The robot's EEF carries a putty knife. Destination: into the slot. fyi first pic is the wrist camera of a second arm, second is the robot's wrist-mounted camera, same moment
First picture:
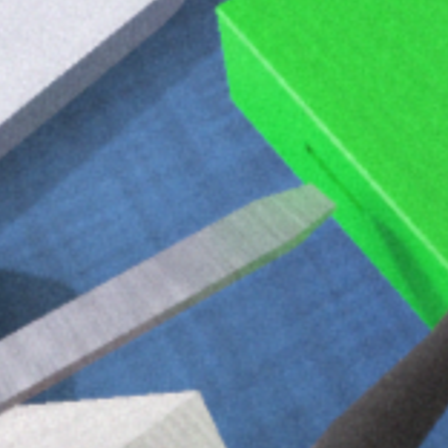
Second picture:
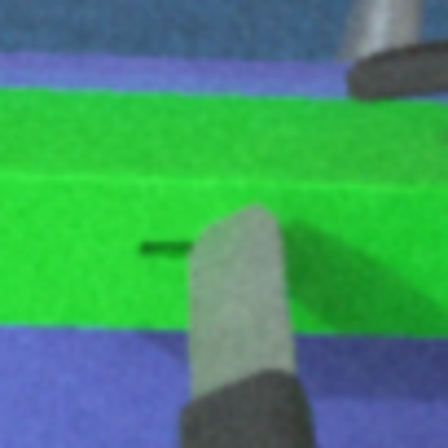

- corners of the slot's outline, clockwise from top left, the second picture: x=140, y=241, x=234, y=243, x=232, y=260, x=138, y=257
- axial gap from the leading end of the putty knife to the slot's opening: 5.5 mm

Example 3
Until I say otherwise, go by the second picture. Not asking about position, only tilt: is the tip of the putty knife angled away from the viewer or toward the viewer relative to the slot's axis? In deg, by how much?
away, 2°

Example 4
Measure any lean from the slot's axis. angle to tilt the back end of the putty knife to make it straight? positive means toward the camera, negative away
-2°

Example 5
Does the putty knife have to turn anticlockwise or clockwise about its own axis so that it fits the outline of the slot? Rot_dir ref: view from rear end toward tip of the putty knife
clockwise

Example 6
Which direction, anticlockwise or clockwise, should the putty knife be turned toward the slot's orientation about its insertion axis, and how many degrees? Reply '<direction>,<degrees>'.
clockwise,31

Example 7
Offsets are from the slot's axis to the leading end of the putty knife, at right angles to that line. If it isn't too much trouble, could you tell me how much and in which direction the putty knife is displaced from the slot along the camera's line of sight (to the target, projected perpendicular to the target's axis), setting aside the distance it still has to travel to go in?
6.0 mm toward the camera
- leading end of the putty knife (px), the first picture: x=324, y=196

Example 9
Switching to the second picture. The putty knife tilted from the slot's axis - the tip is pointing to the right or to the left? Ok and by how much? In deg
right, 5°
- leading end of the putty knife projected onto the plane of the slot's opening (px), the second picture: x=228, y=200
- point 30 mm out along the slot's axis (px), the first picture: x=165, y=291
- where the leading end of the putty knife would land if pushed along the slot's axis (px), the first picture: x=355, y=174
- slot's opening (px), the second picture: x=186, y=250

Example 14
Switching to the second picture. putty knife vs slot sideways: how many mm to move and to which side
7.5 mm, left

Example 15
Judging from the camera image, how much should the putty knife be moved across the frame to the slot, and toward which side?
7.5 mm toward the left
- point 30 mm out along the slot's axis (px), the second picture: x=207, y=351
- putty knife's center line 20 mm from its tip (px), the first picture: x=199, y=265
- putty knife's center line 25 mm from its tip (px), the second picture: x=237, y=298
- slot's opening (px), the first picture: x=334, y=178
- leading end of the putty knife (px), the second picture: x=232, y=216
